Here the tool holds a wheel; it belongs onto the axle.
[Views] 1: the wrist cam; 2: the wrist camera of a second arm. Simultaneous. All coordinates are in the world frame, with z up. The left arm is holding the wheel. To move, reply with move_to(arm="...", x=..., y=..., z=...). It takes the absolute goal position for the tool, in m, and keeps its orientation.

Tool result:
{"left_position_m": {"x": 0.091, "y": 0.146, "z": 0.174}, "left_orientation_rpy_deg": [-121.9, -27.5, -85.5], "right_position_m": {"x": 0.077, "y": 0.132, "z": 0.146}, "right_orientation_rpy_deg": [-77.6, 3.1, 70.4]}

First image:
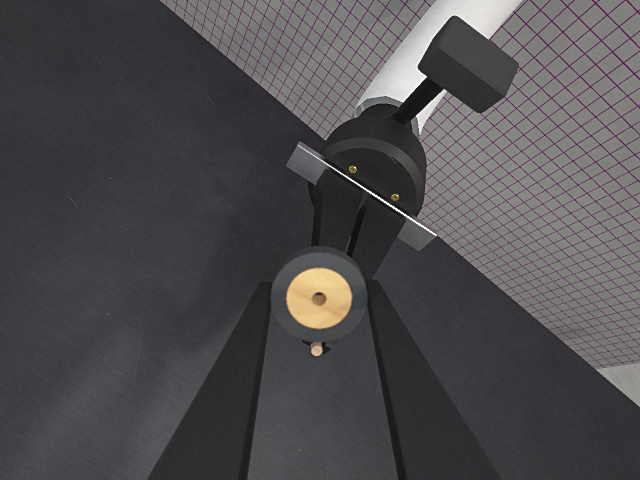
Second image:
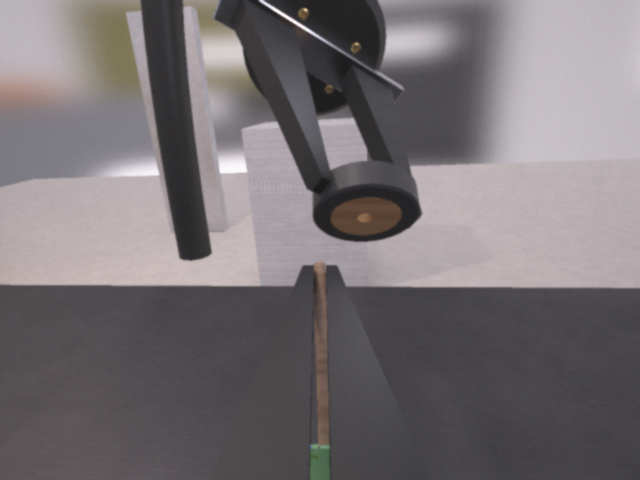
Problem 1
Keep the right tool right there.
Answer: move_to(arm="right", x=0.077, y=0.132, z=0.146)
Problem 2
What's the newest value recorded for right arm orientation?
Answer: [-77.6, 3.1, 70.4]
